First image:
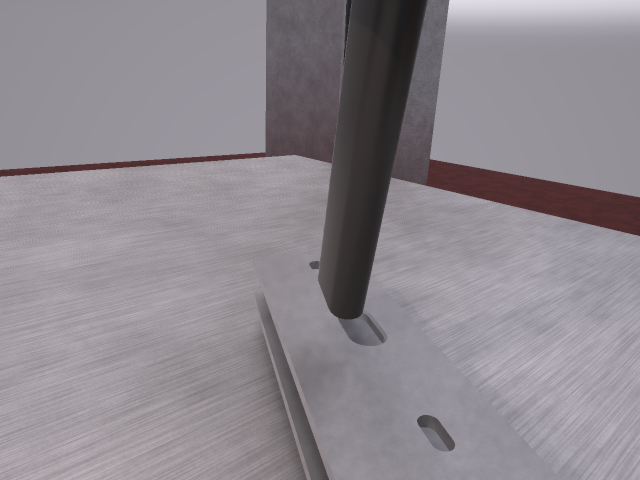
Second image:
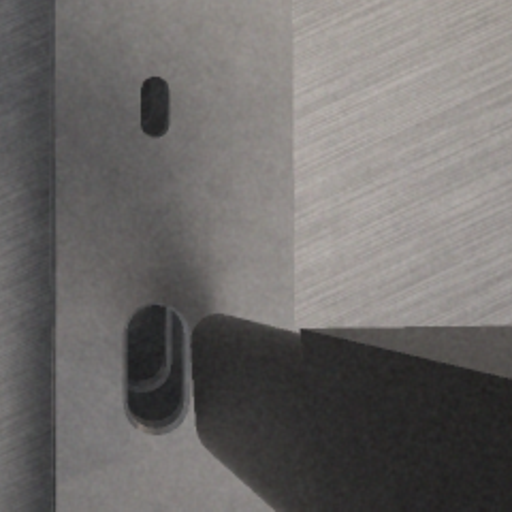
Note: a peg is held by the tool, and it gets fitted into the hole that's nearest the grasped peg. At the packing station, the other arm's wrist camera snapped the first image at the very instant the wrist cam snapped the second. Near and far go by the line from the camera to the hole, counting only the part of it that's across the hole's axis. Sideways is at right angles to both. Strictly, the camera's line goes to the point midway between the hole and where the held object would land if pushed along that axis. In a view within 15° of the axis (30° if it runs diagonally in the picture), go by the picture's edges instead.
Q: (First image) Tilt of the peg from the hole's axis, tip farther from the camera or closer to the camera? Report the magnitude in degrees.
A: farther, 16 degrees

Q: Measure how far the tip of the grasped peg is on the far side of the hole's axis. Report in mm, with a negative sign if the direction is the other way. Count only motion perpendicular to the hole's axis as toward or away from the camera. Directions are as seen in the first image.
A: -5.7

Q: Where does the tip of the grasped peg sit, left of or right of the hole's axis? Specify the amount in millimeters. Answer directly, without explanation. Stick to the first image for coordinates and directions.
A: left, 6.6 mm

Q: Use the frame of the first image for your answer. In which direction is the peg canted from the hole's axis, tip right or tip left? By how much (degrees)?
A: left, 5 degrees

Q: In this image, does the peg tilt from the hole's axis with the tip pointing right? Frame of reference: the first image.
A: no
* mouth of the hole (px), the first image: (360, 325)
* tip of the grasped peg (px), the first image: (339, 292)
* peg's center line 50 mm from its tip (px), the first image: (368, 119)
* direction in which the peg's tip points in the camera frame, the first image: [-0.10, 0.82, 0.57]
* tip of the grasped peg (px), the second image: (223, 384)
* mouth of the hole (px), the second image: (156, 368)
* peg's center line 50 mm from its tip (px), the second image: (358, 459)
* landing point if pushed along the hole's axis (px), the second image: (203, 351)
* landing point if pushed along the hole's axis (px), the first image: (337, 333)
